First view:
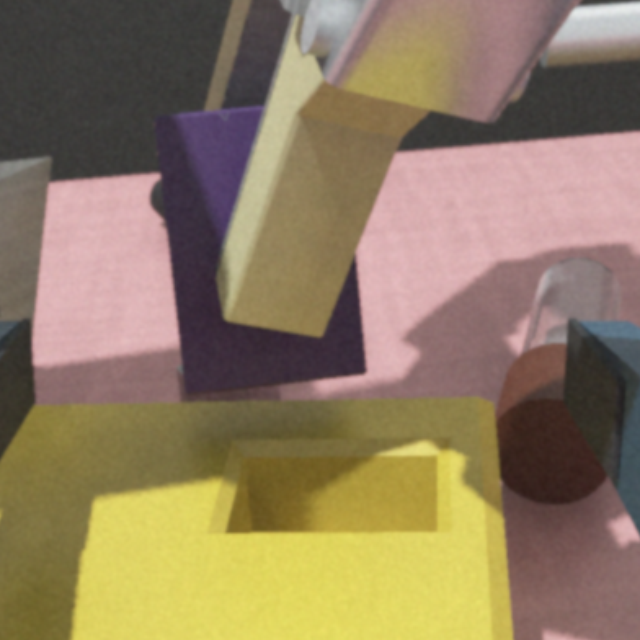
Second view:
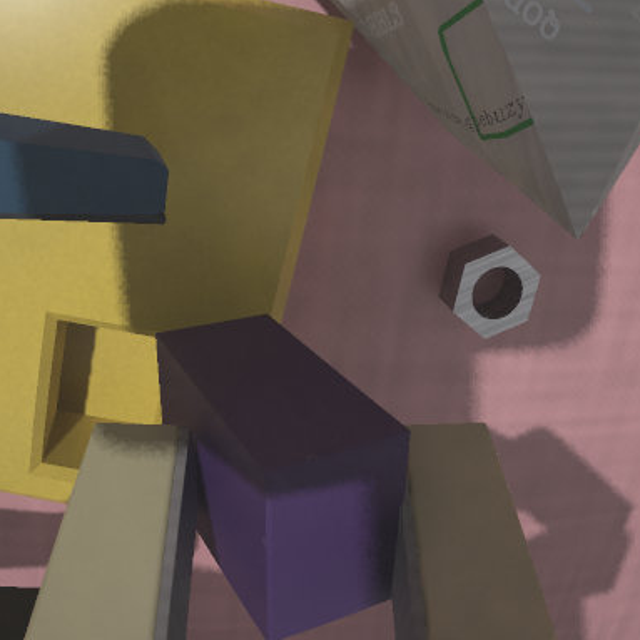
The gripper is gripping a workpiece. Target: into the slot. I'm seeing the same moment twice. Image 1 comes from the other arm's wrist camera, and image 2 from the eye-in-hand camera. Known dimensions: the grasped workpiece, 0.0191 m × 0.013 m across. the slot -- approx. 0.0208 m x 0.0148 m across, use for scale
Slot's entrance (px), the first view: (334, 483)
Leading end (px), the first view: (271, 376)
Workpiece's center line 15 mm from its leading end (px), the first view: (257, 238)
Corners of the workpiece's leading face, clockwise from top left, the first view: (183, 376), (349, 357), (367, 375), (185, 396)
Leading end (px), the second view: (214, 398)
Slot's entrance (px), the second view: (104, 410)
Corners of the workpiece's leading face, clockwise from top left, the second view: (154, 331), (265, 312), (267, 454), (166, 479)
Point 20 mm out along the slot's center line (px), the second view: (89, 506)
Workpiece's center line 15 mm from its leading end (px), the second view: (270, 465)
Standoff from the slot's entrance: 6.0 mm
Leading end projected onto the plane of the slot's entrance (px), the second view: (212, 375)
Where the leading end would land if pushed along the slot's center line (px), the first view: (276, 423)

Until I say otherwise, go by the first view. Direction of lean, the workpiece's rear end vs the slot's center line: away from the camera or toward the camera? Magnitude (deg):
18° away

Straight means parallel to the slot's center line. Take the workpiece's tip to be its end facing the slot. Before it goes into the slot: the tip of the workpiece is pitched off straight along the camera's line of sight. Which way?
Toward the lens

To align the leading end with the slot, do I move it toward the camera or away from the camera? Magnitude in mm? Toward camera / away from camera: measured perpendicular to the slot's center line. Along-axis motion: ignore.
13.1 mm toward

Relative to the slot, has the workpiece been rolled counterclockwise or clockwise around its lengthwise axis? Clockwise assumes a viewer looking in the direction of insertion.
Counterclockwise

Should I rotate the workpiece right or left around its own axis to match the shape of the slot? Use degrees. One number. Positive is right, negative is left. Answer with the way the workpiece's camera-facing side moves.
-13

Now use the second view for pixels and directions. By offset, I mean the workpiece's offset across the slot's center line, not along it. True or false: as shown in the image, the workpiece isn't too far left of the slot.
True

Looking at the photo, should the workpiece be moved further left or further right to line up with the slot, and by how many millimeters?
Further left, 13.0 mm
